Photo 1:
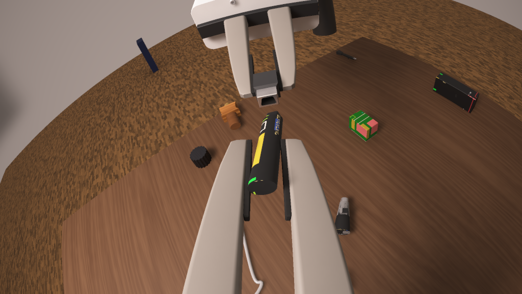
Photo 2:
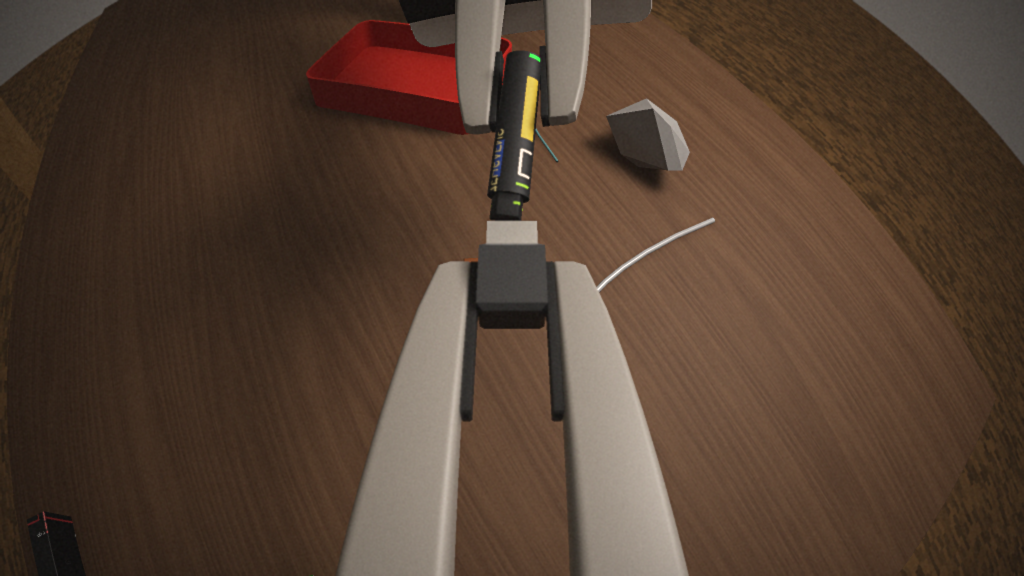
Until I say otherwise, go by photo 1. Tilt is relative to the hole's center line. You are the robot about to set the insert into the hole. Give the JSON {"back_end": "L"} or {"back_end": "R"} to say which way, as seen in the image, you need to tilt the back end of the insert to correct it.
{"back_end": "R"}
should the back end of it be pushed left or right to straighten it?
right
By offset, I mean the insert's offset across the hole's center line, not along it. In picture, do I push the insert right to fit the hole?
No
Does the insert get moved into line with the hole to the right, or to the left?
left
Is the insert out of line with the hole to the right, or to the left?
right
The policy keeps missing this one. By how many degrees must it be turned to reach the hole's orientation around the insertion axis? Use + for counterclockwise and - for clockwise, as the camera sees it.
-7°
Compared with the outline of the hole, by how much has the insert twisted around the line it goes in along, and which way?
Anticlockwise, 7°.
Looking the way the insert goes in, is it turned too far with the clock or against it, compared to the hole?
Against it
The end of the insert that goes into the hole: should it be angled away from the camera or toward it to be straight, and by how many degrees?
Toward the camera, 16°
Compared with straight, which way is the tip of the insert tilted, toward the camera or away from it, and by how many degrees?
Away from the camera, 16°
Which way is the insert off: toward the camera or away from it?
Away from the camera, 4.6 mm.
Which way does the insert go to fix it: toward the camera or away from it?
Toward the camera, 4.6 mm.
